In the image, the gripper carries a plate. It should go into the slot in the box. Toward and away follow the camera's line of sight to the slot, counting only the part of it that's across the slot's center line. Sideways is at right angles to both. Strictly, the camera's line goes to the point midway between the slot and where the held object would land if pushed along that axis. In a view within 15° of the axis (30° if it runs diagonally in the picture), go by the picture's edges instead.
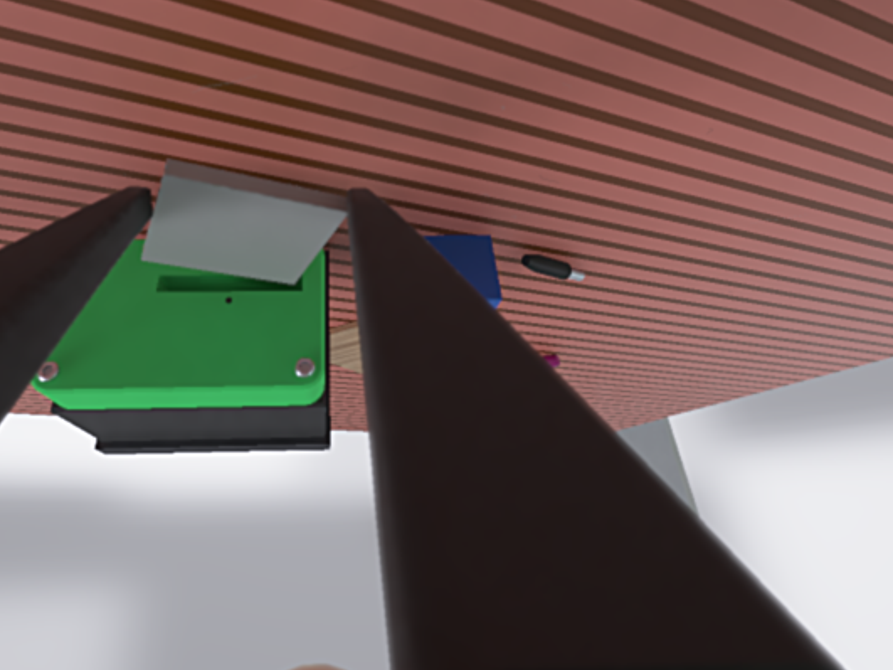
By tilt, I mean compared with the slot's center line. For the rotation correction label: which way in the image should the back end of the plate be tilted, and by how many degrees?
Left, 20°
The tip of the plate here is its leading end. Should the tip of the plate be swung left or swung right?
It should be swung right.
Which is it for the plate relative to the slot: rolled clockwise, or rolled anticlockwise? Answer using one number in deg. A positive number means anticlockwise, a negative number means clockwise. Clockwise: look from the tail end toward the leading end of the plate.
0
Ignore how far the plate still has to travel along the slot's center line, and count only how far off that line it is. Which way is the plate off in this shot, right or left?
It's off to the left.
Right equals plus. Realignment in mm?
0.9 mm
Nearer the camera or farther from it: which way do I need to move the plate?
Farther from it.
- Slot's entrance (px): (230, 283)
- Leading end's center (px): (221, 265)
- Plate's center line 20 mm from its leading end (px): (239, 230)
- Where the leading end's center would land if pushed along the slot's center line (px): (228, 287)
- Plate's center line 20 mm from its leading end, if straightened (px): (210, 229)
